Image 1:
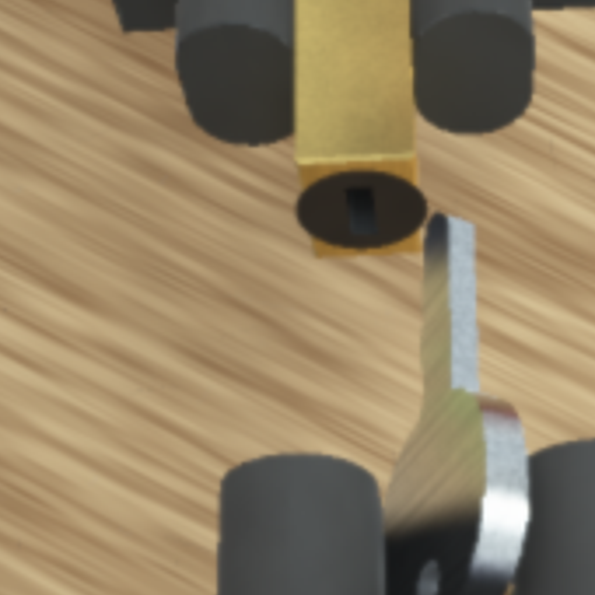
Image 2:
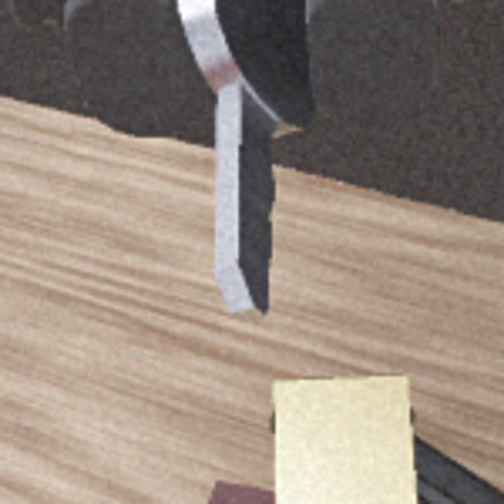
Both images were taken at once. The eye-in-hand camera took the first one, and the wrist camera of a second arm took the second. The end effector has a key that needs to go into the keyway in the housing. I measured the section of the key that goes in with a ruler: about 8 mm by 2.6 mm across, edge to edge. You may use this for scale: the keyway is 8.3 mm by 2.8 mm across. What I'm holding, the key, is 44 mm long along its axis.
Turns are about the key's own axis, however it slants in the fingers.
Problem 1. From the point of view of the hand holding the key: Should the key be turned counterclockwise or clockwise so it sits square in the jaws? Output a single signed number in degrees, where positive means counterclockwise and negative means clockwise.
27

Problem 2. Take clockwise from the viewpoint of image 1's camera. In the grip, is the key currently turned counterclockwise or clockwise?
Clockwise

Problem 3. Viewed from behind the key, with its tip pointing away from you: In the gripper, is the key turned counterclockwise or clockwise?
Clockwise

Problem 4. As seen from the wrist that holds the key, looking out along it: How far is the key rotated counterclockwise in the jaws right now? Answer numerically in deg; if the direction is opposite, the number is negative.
-27
